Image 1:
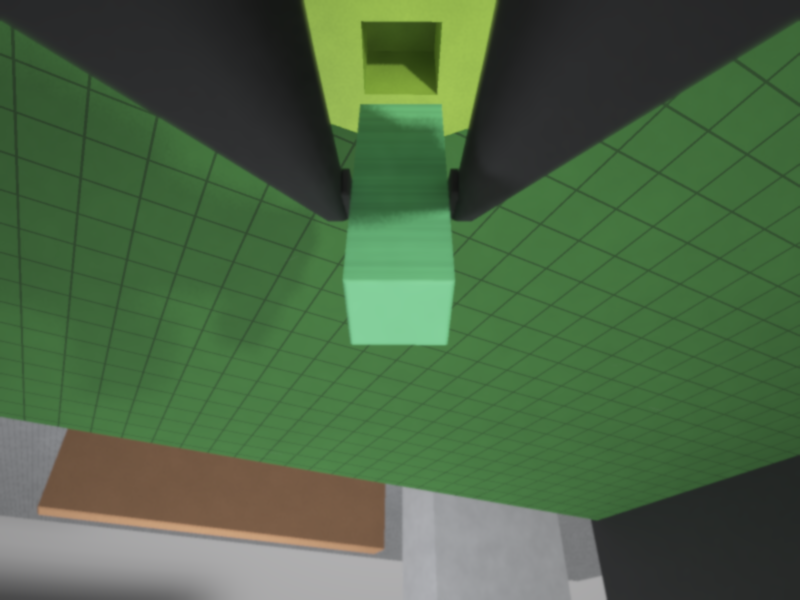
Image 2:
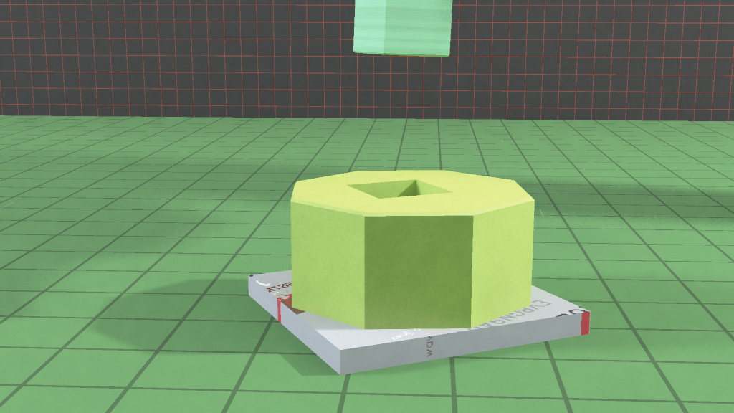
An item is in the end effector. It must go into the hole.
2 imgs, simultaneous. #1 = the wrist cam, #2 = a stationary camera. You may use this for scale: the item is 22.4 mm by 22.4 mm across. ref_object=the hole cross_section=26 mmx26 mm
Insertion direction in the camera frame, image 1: [0.00, -0.80, 0.60]
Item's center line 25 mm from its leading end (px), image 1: (400, 194)
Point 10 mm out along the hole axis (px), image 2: (399, 157)
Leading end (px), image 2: (400, 54)
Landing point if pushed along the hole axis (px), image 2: (399, 188)
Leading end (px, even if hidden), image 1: (400, 138)
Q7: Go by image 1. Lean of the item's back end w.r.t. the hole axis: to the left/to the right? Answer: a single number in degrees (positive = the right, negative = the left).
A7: 0
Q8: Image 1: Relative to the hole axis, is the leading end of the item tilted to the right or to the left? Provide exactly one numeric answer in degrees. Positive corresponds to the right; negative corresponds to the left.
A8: 0
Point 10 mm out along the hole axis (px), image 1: (401, 76)
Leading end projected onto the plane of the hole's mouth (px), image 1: (400, 59)
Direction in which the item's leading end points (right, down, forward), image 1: [0.01, -0.77, 0.63]
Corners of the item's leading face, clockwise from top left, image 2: (355, 52), (415, 54), (447, 57), (384, 54)
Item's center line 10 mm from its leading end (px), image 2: (402, 22)
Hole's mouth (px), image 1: (401, 60)
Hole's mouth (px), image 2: (398, 188)
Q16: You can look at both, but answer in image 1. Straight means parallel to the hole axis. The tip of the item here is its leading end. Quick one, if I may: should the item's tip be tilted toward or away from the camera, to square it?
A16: Toward
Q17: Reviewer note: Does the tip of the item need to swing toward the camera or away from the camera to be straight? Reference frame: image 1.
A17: The tip needs to swing 3° toward the camera.
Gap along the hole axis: 42.4 mm
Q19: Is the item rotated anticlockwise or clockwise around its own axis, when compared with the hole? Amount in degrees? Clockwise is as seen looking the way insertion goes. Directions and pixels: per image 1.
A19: 0 degrees
